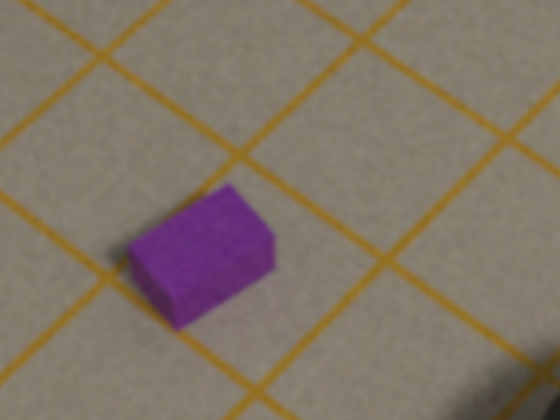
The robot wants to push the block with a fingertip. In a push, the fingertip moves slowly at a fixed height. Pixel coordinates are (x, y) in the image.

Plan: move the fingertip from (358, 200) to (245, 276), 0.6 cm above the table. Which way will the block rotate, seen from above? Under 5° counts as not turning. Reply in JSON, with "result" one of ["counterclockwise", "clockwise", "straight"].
{"result": "clockwise"}
